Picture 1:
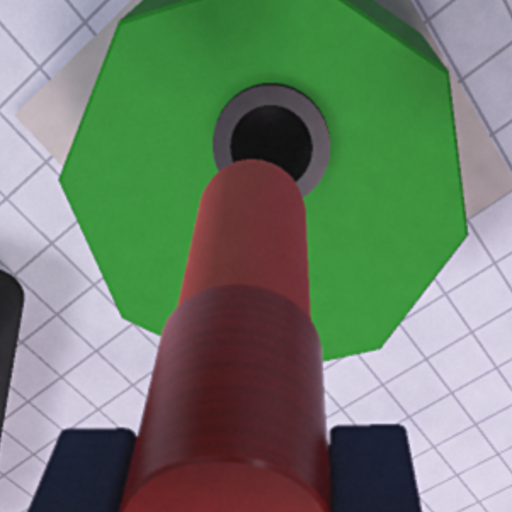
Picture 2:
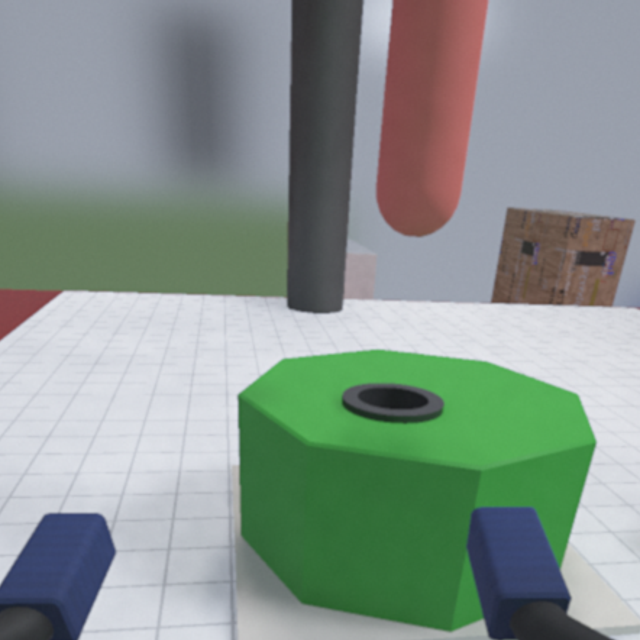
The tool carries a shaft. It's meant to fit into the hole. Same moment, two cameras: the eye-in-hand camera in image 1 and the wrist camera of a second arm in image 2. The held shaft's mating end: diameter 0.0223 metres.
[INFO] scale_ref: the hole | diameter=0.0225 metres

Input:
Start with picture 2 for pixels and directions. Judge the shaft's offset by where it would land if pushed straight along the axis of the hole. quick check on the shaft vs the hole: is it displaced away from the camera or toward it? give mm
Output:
toward the camera, 4.5 mm

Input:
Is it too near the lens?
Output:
Yes

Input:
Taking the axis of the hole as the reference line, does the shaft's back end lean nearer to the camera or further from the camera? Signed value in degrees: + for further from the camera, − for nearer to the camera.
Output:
3

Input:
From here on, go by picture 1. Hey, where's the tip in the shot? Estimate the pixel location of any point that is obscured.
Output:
(254, 195)

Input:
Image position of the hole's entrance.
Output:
(271, 148)

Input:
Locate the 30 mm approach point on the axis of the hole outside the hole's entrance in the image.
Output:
(267, 187)

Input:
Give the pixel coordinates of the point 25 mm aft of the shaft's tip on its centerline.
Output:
(250, 247)

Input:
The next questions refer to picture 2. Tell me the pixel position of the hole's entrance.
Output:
(393, 397)

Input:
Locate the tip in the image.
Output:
(412, 236)

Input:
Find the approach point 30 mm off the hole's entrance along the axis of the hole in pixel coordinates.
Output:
(403, 297)

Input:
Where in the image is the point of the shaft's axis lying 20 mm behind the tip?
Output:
(422, 149)

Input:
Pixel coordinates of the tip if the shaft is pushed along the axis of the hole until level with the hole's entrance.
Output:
(395, 402)

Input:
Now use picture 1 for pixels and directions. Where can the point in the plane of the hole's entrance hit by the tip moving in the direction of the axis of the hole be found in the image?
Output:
(262, 133)
